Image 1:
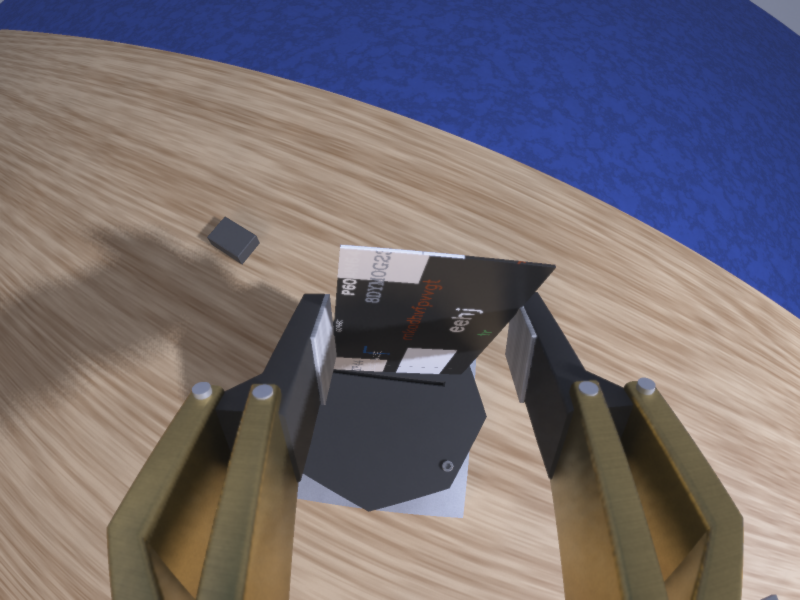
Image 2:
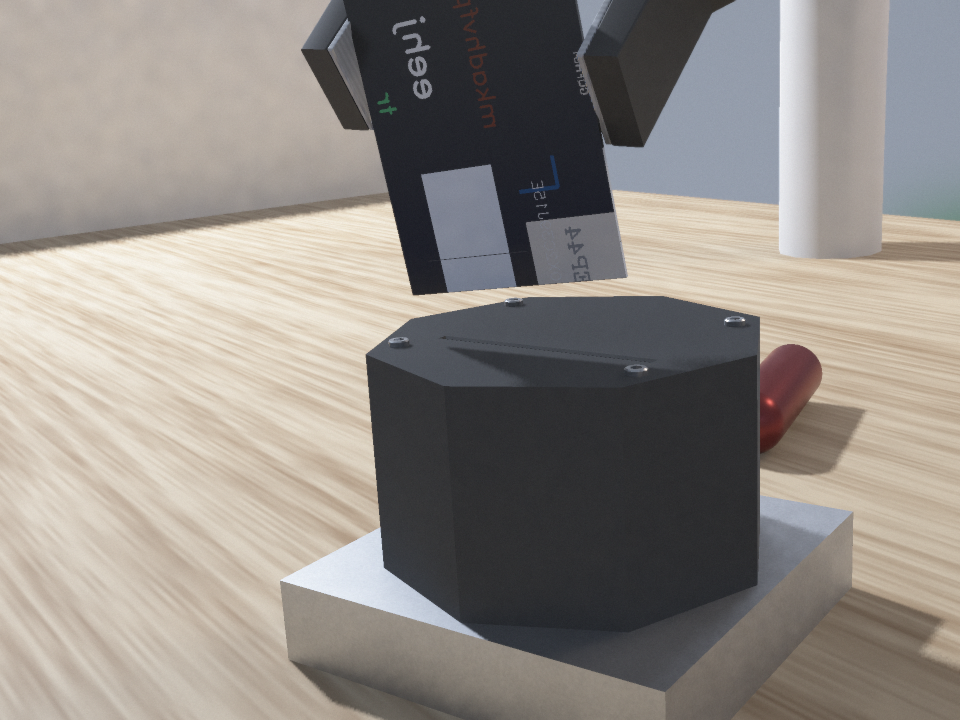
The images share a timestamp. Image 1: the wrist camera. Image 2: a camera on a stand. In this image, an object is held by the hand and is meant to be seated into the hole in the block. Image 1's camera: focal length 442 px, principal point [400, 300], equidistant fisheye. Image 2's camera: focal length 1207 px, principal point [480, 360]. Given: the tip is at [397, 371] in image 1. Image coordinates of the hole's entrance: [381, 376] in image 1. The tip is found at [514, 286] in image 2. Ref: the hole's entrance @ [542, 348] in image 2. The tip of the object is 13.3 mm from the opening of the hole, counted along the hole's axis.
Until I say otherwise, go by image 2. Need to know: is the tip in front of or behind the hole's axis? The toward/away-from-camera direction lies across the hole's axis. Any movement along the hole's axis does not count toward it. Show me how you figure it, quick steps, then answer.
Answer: Image 2: tip at [514, 286], hole at [542, 348]
Image 1: tip at [397, 371], hole at [381, 376]
Let g be the gap along the axis, d the offset away from image 2's camera, and s the offset to the right in image 2
s ≈ -5.3 mm
In image 2 it looks 13.8 mm out along the axis: 0.97 g + 0.24 d = 13.8
In image 1 it looks 2.4 mm out along the axis: 0.21 g - 0.86 d - 0.47 s = 2.4
Solving: g = 13.4 mm, d = 3.4 mm
Answer: Behind
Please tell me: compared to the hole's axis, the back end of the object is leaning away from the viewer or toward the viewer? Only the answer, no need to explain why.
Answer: Toward
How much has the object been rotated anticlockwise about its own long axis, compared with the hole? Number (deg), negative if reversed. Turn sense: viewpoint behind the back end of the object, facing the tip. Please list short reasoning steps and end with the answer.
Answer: Across its tip, its midline runs from [418, 295] to [621, 278]
Matched to the hole, that would run from [425, 291] to [615, 282]
So it's rolled about 6° anticlockwise
Answer: 6
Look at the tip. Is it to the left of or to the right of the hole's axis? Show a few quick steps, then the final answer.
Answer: Tip at [514, 286], hole at [542, 348]
Gap along the axis ≈ 13.3 mm
Pushed straight in, it lands at [518, 345]
Its miss has a component of 23.9 px to the left
Scale that way ≈ 4.53 px/mm
Offset = 23.9 / 4.53 = 5.3 mm
Answer: Left
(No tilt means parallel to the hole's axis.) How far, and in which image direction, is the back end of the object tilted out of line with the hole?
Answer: 9° to the left
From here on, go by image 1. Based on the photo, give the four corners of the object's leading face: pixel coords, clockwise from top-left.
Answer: [334, 367], [457, 372], [458, 374], [334, 369]
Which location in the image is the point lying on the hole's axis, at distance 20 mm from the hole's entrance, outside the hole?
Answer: [382, 366]
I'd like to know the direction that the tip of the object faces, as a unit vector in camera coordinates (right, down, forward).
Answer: [-0.16, 0.46, 0.87]
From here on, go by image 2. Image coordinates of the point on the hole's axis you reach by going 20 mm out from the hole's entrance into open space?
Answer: [537, 258]
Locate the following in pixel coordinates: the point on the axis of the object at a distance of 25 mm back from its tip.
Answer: [491, 175]
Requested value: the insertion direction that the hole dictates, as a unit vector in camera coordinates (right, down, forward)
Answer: [0.06, 0.97, 0.25]
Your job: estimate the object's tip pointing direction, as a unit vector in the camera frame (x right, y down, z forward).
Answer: [0.21, 0.94, 0.27]
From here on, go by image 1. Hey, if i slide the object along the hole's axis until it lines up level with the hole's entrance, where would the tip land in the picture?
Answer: [396, 378]
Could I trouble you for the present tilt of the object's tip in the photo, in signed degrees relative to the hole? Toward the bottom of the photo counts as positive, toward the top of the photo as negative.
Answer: +6°
